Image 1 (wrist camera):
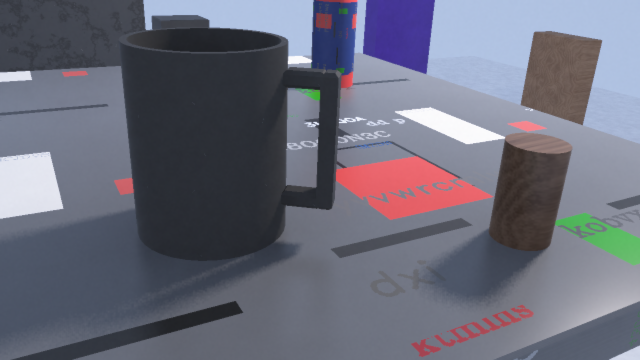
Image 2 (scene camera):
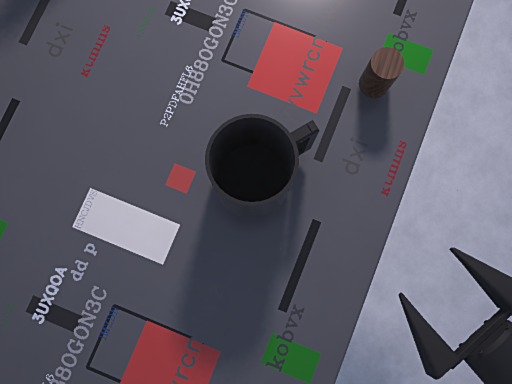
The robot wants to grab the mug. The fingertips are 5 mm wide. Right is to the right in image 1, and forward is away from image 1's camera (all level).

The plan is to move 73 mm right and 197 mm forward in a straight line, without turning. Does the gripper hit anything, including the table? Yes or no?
Yes
